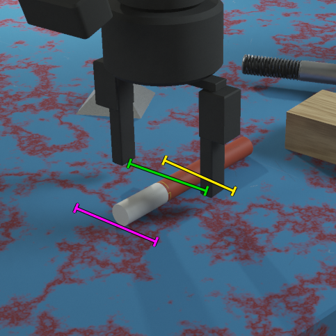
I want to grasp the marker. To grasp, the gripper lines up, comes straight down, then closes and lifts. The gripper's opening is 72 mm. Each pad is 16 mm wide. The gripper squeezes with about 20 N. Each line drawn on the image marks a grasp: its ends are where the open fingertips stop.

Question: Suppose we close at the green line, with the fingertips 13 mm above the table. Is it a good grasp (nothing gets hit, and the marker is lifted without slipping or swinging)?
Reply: No.
